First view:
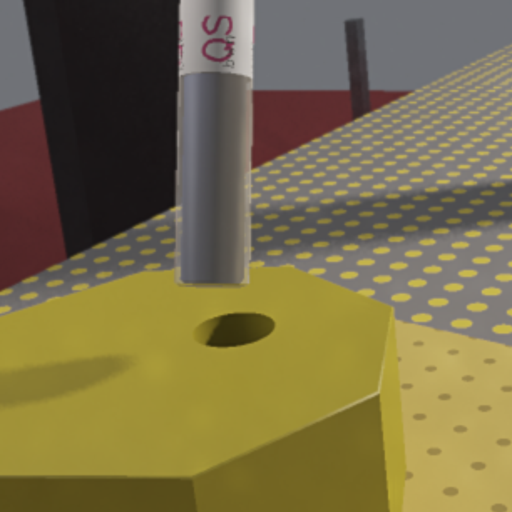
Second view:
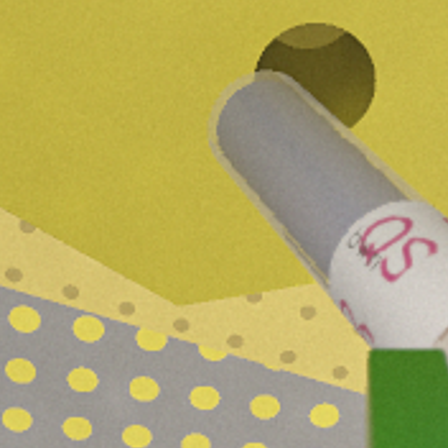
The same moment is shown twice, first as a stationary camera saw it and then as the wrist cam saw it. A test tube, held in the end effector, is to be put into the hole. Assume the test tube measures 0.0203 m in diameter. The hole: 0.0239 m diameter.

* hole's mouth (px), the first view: (233, 329)
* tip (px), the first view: (211, 286)
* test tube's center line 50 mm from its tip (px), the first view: (215, 104)
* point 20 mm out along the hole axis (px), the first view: (225, 263)
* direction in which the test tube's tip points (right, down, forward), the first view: [-0.01, 1.00, -0.09]
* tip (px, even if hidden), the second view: (258, 123)
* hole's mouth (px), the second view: (314, 83)
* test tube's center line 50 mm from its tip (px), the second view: (372, 243)
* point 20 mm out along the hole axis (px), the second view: (318, 125)
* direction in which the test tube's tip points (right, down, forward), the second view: [-0.35, -0.52, 0.78]
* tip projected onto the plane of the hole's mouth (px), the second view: (258, 86)
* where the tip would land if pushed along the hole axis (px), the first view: (219, 345)

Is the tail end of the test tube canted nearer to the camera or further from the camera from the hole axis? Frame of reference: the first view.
further

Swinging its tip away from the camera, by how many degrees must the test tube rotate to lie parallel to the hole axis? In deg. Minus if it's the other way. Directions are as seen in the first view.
19

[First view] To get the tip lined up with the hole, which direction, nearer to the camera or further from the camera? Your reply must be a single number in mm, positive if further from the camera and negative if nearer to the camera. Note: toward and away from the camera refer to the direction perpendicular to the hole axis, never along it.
10

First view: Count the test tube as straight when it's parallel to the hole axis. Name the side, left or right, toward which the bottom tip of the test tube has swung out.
left

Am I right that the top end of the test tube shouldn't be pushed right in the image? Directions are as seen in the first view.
Yes

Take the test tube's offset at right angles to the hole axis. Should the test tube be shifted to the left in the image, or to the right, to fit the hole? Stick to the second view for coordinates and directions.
It should be shifted to the right.
